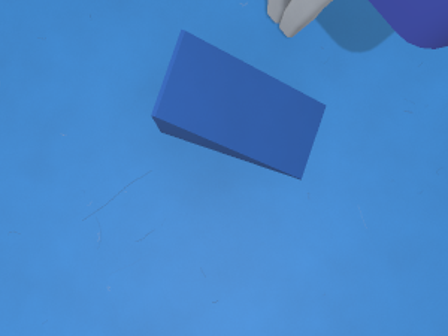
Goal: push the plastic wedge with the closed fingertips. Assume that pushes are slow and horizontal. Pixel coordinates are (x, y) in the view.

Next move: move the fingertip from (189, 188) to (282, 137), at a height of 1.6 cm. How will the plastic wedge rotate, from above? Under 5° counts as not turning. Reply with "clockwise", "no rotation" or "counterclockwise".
counterclockwise
